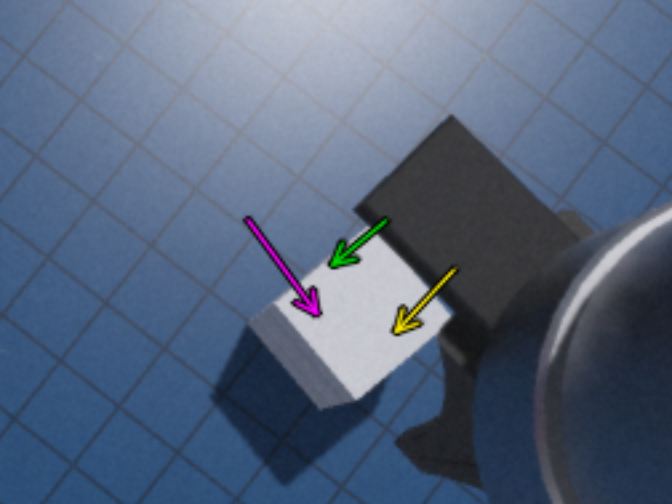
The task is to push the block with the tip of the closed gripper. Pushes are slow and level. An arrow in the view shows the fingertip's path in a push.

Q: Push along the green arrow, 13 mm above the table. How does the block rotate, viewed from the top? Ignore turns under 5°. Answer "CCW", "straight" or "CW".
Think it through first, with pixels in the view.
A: The push goes from (386, 220) to (333, 264).
In the view, it goes mostly left.
The center of mass is at (344, 320). Projected to the push's height, it's at (334, 325).
The push's line passes above the center of mass.
Pushing left, above the center of mass, turns it counterclockwise.
Answer: CCW
